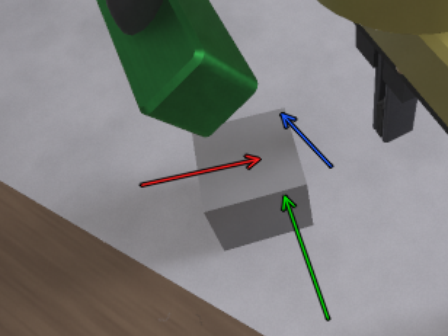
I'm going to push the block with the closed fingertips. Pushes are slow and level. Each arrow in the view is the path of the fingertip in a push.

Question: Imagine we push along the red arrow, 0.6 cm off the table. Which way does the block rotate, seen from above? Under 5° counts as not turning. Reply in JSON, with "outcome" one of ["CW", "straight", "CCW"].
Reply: {"outcome": "CW"}
